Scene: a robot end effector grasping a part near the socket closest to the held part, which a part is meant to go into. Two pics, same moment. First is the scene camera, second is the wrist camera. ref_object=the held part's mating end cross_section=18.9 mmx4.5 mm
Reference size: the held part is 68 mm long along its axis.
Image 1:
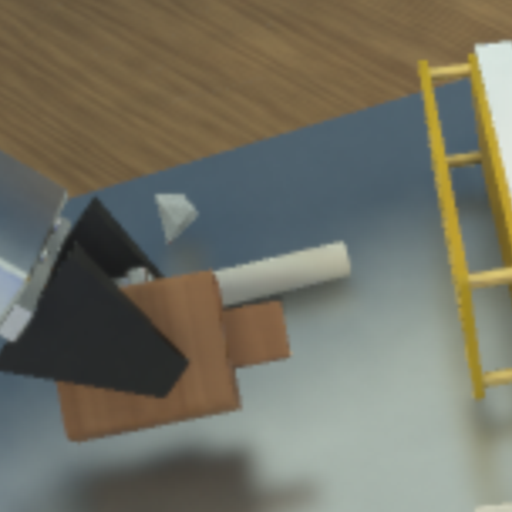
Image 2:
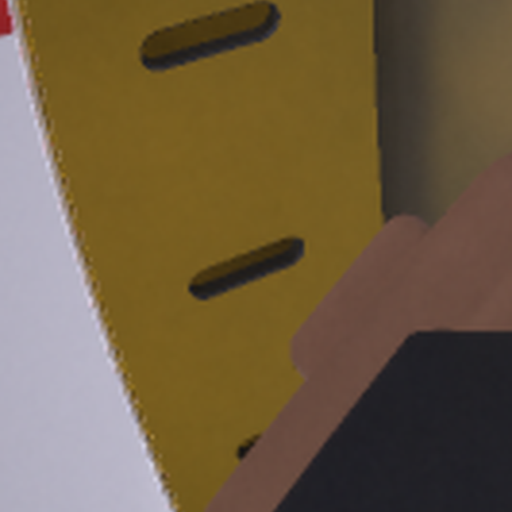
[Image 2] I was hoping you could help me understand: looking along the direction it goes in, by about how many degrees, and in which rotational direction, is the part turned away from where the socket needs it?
38° counterclockwise

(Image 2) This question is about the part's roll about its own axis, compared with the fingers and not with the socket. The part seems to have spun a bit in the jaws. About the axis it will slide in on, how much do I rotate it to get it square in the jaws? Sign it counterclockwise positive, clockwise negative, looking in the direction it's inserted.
-24°

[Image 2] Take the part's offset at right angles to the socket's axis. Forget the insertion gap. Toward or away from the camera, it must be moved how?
Away from the camera

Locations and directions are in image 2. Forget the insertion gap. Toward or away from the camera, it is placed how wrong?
Too much toward the camera

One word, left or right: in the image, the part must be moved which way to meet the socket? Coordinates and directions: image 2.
right
